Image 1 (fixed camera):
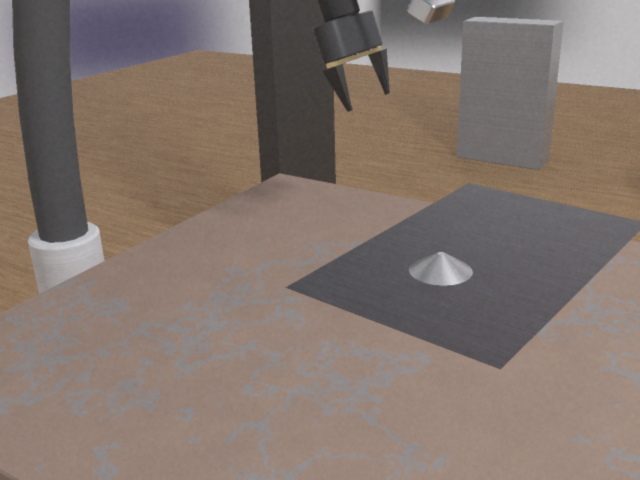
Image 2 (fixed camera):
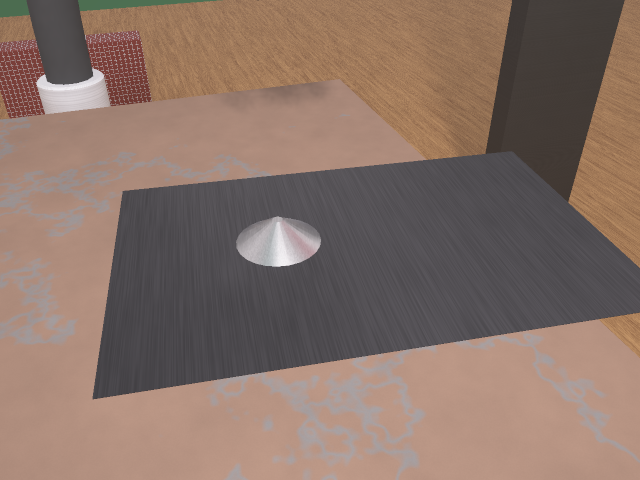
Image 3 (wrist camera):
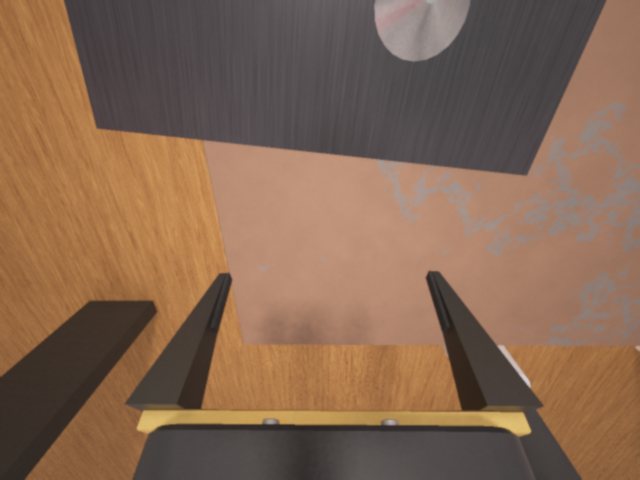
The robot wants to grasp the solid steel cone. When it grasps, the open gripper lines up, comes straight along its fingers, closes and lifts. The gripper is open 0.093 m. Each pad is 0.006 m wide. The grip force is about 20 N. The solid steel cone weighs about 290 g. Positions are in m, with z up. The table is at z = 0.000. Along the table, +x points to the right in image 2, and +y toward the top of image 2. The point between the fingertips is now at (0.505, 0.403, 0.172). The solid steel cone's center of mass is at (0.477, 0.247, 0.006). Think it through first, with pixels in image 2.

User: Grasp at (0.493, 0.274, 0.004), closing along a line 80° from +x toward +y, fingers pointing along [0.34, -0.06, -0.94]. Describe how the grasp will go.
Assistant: Open fingertips: (285, 249) and (306, 195)
Their height above the table: 0.004 m
Way in: a finger hits the solid steel cone at (278, 240).
Answer: A finger hits the solid steel cone on the way in.
